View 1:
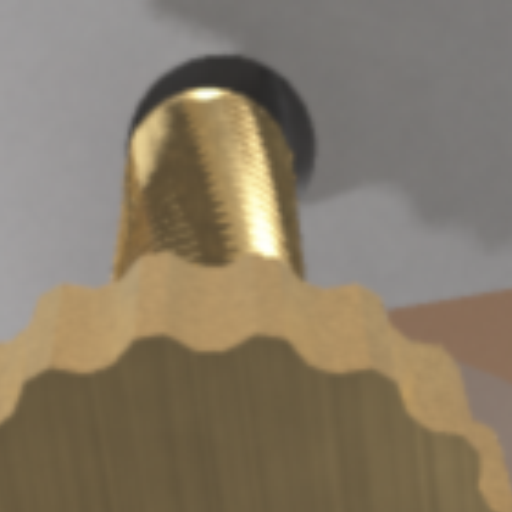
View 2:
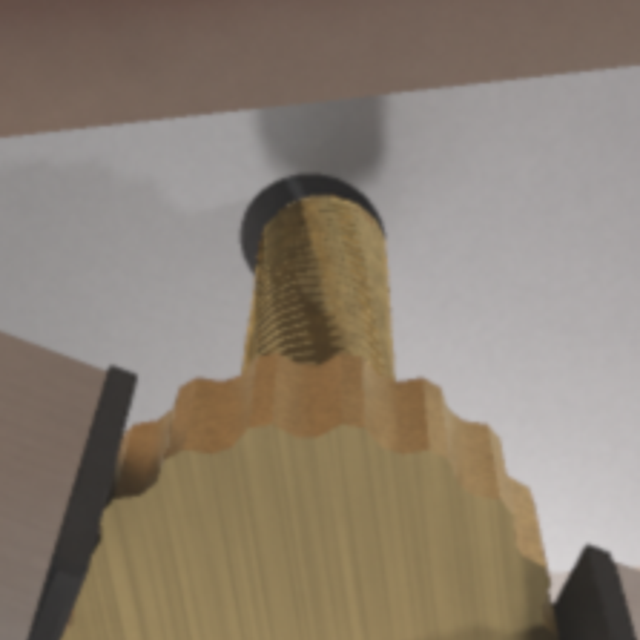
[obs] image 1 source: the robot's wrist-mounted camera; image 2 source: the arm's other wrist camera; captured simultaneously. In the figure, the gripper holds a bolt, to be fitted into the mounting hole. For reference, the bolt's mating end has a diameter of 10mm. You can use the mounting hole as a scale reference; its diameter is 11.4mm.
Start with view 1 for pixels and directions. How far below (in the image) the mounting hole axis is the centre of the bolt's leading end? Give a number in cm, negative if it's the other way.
+0.06

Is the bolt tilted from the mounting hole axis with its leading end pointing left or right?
right

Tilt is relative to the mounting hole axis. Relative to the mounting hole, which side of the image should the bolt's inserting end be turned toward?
Left

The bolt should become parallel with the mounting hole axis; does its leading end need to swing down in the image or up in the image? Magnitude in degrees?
down, 9°

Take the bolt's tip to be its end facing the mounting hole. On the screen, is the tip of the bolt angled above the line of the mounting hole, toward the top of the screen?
Yes
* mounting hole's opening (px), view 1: [221, 151]
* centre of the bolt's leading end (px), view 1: [208, 169]
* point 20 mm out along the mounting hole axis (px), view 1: [253, 208]
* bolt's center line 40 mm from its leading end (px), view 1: [209, 452]
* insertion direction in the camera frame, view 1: [-0.08, -0.33, 0.94]
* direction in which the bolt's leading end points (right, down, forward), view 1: [-0.01, -0.46, 0.89]
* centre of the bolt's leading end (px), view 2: [322, 256]
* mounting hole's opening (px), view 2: [312, 241]
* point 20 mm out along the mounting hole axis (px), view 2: [286, 376]
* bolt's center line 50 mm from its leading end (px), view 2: [311, 584]
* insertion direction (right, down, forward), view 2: [0.07, -0.59, 0.81]
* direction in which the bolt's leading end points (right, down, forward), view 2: [-0.01, -0.46, 0.89]
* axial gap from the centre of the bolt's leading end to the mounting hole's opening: 0.35 cm
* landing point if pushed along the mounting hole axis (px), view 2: [326, 235]
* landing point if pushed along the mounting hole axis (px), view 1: [204, 160]

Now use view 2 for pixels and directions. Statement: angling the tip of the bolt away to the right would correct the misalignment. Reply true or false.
true

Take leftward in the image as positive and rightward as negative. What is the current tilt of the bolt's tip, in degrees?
3°

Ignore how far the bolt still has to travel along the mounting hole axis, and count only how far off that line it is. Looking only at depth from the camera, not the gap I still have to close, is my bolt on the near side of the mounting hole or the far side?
It's on the near side.

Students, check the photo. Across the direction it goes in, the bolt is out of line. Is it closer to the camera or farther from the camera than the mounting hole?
Closer
